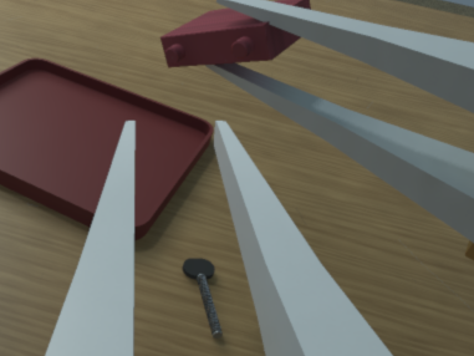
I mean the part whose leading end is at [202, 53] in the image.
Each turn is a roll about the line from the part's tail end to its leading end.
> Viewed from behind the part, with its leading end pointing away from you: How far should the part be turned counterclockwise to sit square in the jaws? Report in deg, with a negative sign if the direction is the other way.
27

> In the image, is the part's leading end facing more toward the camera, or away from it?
toward

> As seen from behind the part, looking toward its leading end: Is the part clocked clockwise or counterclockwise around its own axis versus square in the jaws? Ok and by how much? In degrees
clockwise, 27°
